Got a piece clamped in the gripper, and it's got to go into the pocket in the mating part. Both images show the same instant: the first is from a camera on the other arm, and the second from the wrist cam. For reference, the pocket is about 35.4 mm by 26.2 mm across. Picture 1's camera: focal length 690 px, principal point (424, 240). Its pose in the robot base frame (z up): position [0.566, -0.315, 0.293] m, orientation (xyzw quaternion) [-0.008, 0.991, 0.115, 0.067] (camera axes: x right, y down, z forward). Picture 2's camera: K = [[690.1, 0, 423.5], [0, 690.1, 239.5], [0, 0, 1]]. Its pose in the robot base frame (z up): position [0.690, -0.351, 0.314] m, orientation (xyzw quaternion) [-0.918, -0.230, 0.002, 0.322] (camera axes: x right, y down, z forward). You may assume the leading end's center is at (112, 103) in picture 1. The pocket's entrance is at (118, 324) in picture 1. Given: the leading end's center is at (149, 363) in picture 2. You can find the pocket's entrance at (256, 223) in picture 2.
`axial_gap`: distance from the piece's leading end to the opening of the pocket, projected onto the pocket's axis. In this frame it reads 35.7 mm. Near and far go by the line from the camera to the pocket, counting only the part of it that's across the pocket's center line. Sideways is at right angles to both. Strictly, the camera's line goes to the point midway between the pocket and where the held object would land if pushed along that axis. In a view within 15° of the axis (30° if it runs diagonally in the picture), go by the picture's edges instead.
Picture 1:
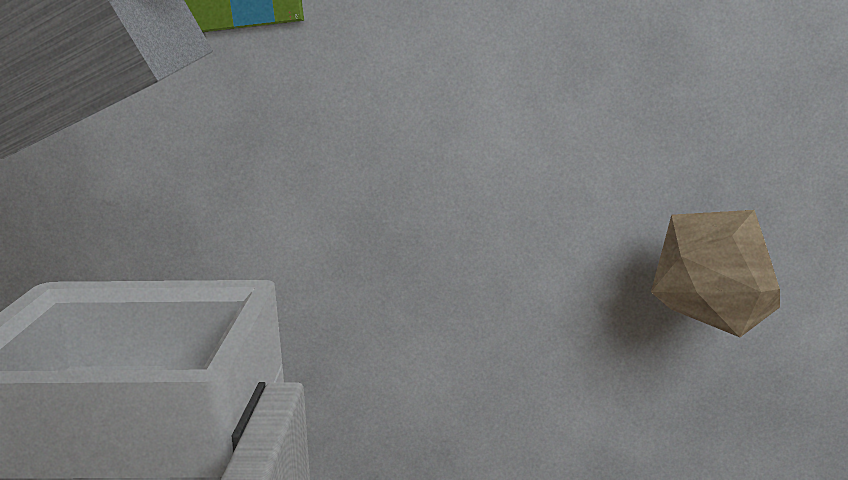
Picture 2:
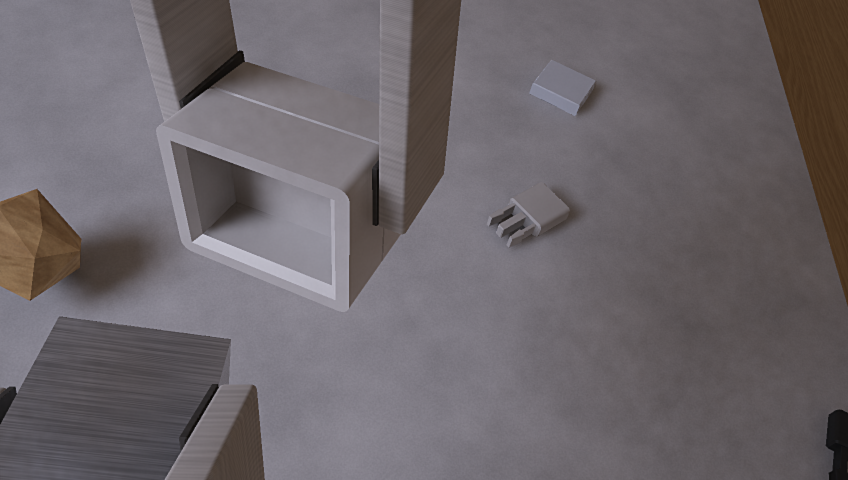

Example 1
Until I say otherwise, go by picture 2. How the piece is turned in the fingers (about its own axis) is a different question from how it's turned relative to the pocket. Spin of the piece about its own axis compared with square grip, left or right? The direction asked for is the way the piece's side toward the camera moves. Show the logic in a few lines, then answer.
Across its leading end, its midline runs from (66, 353) to (229, 373)
Square in the fingers, that would run from (70, 364) to (228, 362)
So it's rolled about 13° right
Answer: Right
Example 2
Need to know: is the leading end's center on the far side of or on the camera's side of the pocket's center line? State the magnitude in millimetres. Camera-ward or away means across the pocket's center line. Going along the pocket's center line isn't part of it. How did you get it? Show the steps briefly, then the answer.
Picture 2: leading end at (149, 363), pocket at (256, 223)
Picture 1: leading end at (112, 103), pocket at (118, 324)
Let g be the gap along the axis, d the offset away from picture 2's camera, and s the offset to the right in picture 2
s ≈ 3.6 mm
In picture 2 it looks 33.7 mm out along the axis: 0.82 g + 0.58 d - 0.01 s = 33.7
In picture 1 it looks 5.1 mm across the axis (right is positive): 0.87 d - 0.49 s = 5.1
Solving: g = 35.6 mm, d = 7.9 mm
Answer: Far side, 7.9 mm
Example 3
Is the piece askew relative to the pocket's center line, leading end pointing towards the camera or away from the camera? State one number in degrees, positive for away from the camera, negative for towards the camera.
17
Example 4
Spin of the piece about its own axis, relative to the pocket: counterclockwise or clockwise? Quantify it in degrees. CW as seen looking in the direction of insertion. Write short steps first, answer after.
Across its leading end, its midline runs from (66, 353) to (229, 373)
Matched to the pocket, that would run from (68, 359) to (229, 368)
So it's rolled about 7° clockwise
Answer: Clockwise, 7°
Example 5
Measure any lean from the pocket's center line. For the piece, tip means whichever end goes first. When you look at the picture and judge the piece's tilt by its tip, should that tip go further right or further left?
The tip should go further right.
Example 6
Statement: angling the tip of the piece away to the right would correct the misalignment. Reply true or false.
true
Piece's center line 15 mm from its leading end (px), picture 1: (55, 15)
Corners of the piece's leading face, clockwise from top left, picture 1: (1, 160), (76, 120), (213, 51), (158, 81)
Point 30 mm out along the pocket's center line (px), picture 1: (85, 149)
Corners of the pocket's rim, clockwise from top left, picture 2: (179, 150), (325, 204), (327, 291), (197, 239)
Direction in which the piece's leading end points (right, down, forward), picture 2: [-0.01, -0.65, 0.76]
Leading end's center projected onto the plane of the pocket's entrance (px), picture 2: (254, 249)
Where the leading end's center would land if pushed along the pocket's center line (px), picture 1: (145, 302)
